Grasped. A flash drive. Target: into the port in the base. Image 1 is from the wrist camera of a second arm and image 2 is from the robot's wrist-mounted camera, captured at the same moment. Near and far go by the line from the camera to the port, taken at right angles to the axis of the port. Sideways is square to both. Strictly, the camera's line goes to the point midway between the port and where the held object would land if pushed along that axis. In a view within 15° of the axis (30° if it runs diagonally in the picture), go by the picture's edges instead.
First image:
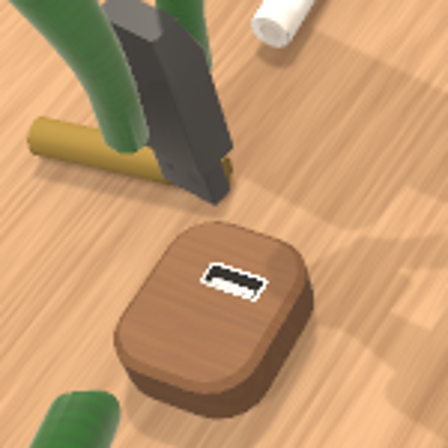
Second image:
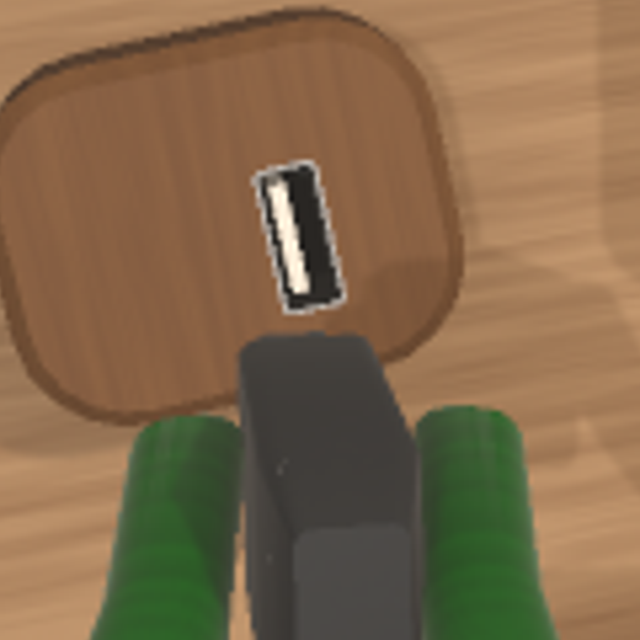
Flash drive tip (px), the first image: (197,184)
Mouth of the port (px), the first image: (233,281)
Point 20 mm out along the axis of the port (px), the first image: (213,225)
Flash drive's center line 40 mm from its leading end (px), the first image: (139,25)
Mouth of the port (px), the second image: (300,238)
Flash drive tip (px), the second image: (295,417)
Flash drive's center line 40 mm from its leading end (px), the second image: (350,623)
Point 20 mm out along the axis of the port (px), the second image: (319,286)
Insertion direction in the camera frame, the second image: [-0.22, -0.18, 0.96]
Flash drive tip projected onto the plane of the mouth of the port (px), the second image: (262,293)
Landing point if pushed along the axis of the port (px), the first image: (240,302)
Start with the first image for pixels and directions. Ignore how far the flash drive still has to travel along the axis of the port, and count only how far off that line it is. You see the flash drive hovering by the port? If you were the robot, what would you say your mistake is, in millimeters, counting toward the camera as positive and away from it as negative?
+5.7 mm
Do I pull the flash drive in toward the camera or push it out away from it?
Push it out away from the camera, 5.7 mm.
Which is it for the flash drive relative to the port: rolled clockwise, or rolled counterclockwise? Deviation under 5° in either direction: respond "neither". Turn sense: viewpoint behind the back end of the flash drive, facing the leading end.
Clockwise
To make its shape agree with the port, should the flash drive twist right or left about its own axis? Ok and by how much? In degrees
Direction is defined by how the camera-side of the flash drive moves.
Right, 11°
